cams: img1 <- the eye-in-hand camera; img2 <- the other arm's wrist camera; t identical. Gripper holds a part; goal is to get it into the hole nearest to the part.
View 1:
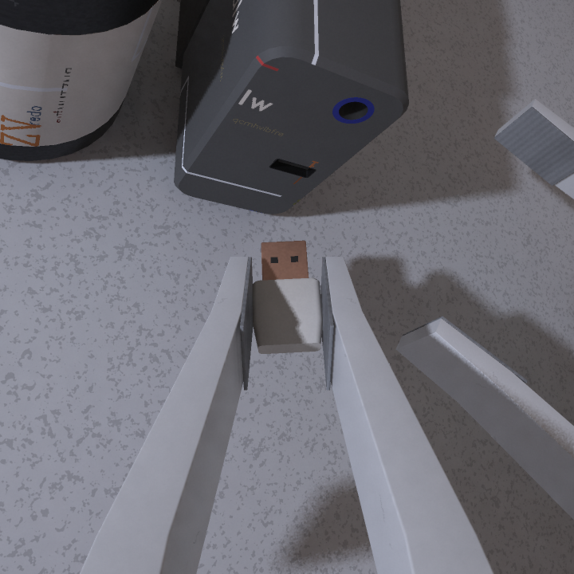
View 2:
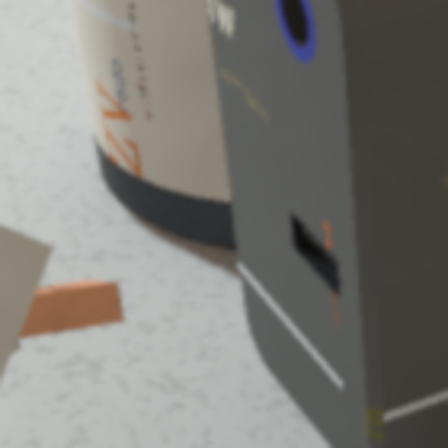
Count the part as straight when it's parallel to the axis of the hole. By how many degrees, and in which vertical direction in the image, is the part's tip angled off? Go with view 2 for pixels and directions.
7.8° down
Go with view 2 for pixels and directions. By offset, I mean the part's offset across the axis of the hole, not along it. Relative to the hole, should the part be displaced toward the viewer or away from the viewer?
Toward the viewer
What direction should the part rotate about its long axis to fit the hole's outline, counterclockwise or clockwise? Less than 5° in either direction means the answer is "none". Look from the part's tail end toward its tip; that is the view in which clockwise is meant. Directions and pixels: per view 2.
clockwise
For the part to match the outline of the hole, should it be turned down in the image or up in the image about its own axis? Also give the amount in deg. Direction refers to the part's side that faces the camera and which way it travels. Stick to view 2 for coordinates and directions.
28.4° down
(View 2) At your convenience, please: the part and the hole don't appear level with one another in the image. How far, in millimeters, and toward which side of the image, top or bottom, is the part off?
Toward the top, 1.9 mm
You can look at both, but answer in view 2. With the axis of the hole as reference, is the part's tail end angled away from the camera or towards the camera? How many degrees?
4.0° towards
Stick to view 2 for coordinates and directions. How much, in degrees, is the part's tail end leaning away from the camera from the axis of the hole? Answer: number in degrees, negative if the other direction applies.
-4.0
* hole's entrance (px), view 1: (292, 168)
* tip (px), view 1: (283, 245)
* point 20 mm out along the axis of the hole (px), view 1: (293, 232)
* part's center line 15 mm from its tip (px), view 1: (286, 295)
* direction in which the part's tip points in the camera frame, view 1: [-0.05, -0.90, 0.44]
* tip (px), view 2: (106, 300)
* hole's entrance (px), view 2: (315, 254)
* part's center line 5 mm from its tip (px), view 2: (62, 307)
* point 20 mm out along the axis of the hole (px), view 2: (154, 303)
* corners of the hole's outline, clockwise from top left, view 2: (290, 211), (337, 261), (340, 297), (294, 246)
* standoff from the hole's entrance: 24.5 mm
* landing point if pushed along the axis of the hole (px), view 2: (303, 240)
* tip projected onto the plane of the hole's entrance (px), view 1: (283, 165)
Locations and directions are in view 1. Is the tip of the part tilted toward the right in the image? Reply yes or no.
no
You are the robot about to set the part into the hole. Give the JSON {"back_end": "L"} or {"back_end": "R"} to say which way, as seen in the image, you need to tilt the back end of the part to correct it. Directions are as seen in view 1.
{"back_end": "L"}
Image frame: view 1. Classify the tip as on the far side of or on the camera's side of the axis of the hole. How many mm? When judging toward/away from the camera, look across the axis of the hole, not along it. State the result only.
1.7 mm to the camera's side
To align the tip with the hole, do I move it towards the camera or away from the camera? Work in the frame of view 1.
away
